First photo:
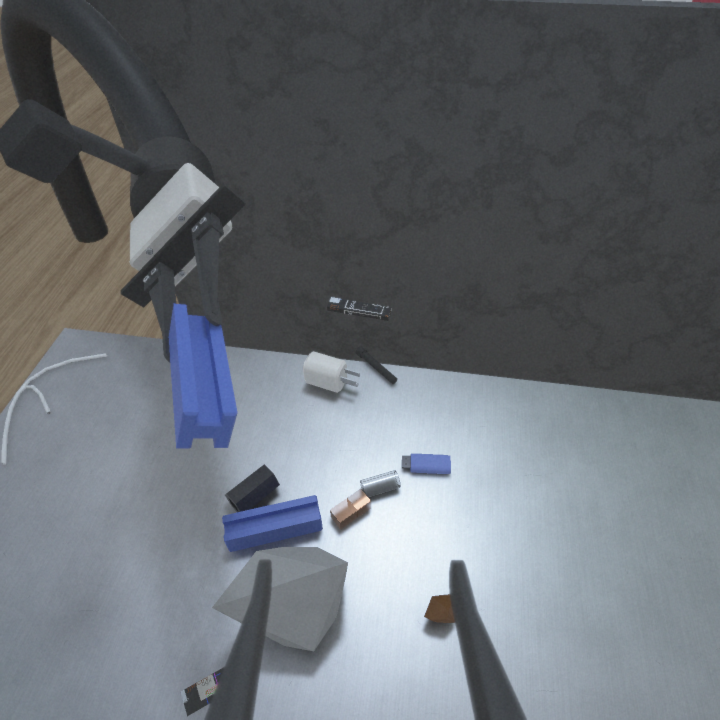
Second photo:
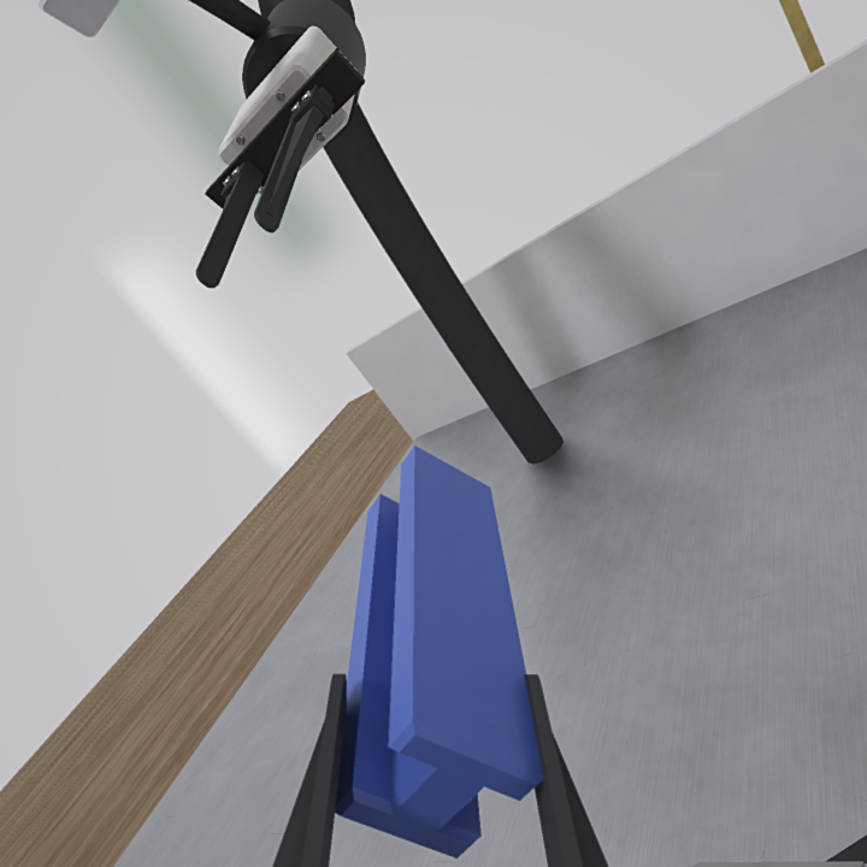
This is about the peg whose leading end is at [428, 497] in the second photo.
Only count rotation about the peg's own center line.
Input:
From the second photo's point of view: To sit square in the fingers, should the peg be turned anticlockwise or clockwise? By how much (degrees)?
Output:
Anticlockwise, 31 degrees

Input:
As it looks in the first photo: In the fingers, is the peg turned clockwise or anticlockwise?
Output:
Anticlockwise

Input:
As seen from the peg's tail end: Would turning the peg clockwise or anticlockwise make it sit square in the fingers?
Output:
Anticlockwise
